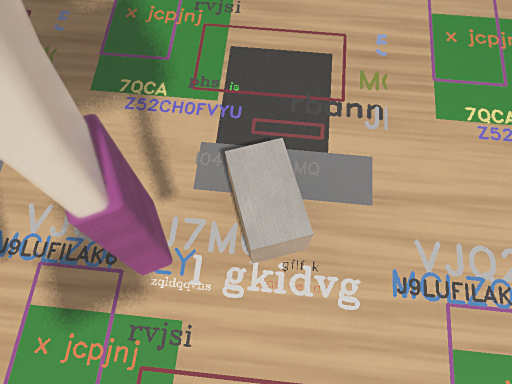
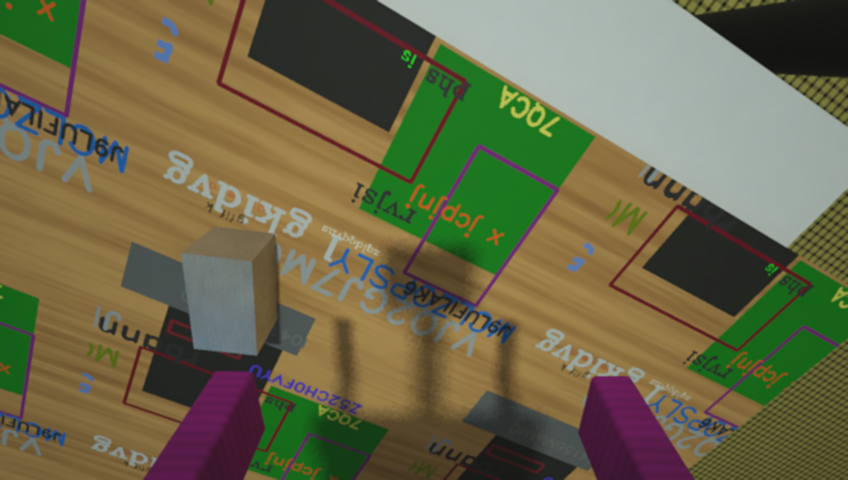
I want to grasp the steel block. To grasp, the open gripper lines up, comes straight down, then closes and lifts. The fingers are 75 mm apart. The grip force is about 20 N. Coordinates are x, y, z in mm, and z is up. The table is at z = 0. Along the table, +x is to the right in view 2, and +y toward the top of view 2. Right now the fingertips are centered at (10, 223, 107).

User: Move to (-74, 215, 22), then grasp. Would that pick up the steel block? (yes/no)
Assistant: yes

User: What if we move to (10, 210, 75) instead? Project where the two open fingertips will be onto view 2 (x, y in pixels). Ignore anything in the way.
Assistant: (305, 354) and (541, 357)

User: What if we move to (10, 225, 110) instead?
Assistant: (252, 408) and (591, 412)

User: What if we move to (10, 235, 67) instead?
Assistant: (301, 271) and (544, 274)

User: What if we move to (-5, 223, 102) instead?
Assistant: (205, 387) and (515, 391)

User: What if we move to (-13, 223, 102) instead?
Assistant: (171, 388) and (482, 391)

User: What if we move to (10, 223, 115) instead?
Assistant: (245, 432) and (597, 436)

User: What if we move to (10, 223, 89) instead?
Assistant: (284, 351) and (560, 354)
